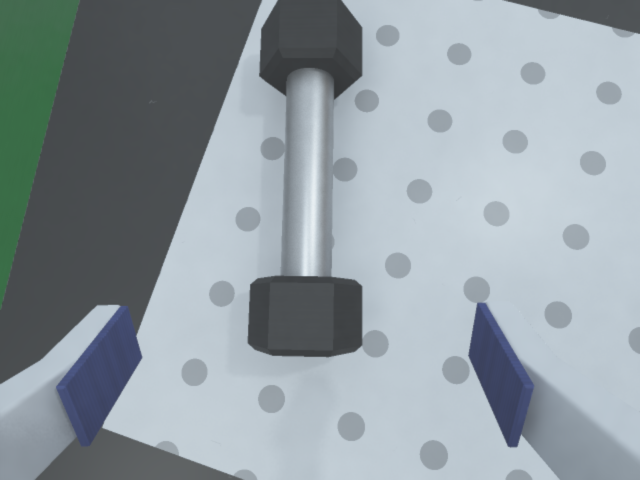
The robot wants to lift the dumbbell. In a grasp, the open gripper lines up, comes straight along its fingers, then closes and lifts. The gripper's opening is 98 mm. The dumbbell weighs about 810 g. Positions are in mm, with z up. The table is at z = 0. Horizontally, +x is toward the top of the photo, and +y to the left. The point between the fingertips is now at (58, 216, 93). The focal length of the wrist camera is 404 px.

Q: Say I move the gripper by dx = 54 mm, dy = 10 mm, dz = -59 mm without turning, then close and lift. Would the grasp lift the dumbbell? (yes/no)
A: no

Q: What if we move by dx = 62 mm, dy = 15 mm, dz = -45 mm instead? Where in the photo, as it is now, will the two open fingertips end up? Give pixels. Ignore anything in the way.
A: (163, 176) and (391, 171)

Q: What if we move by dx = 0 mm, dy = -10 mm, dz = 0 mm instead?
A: (167, 332) and (505, 329)

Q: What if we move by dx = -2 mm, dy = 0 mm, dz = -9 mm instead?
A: (149, 336) and (462, 334)

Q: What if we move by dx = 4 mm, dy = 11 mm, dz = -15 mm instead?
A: (127, 316) and (421, 314)
